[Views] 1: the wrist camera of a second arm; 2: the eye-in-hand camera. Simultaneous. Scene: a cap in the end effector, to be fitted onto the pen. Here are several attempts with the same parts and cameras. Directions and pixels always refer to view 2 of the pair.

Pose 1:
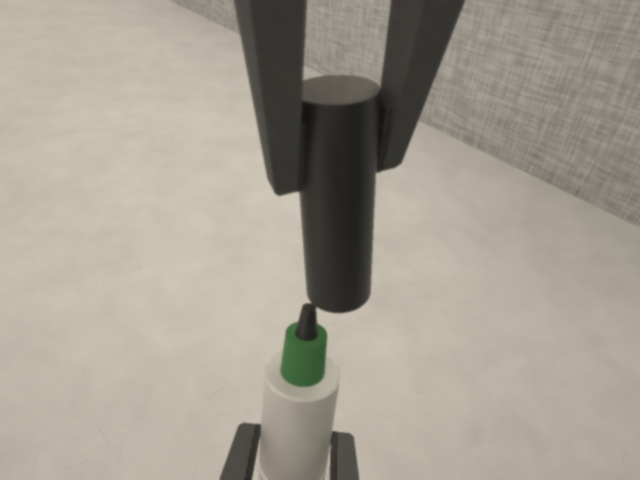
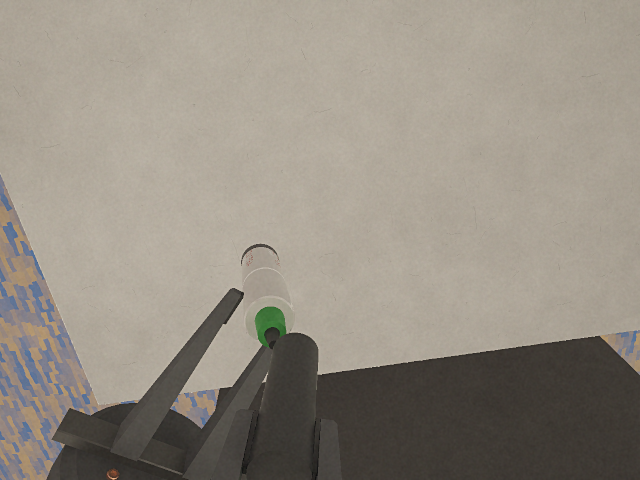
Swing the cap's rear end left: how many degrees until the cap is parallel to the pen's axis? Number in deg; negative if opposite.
-13
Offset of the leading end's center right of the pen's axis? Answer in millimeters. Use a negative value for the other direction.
6.5

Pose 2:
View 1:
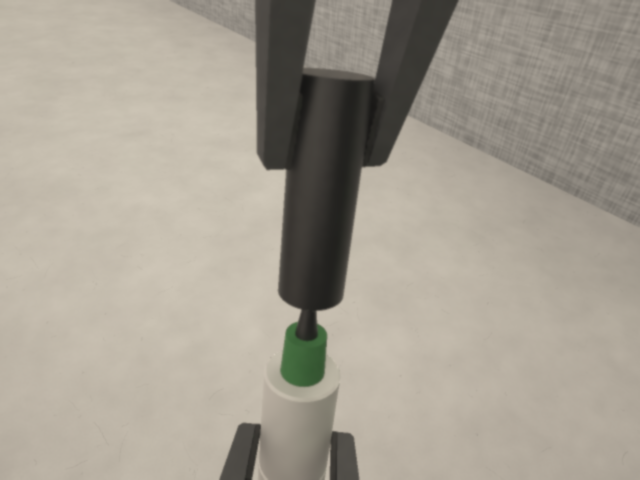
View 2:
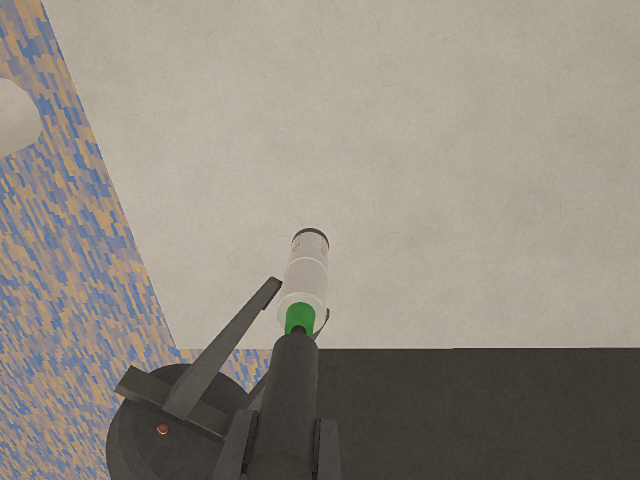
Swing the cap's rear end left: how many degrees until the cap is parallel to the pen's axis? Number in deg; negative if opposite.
0
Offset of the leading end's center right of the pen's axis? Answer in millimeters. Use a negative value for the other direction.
0.0

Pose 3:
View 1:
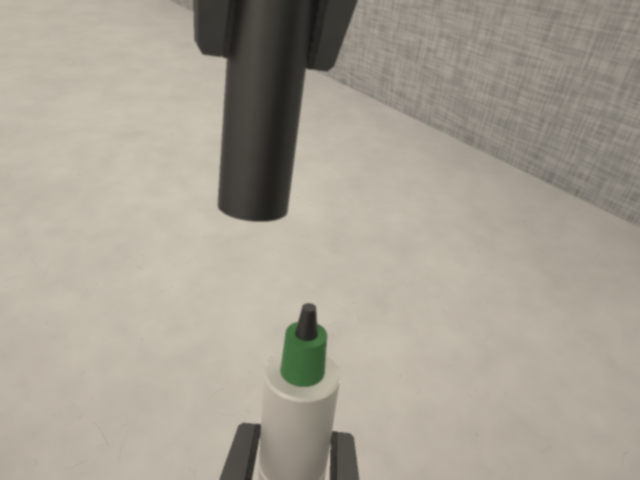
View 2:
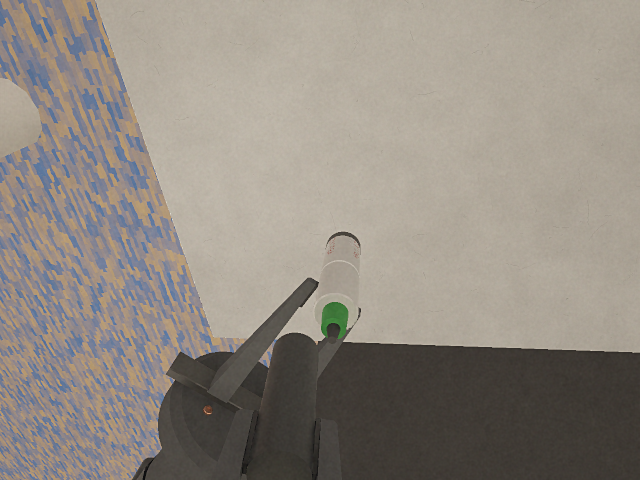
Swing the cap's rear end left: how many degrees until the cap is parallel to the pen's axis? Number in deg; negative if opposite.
4
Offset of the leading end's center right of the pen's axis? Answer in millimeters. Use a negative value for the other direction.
-11.7
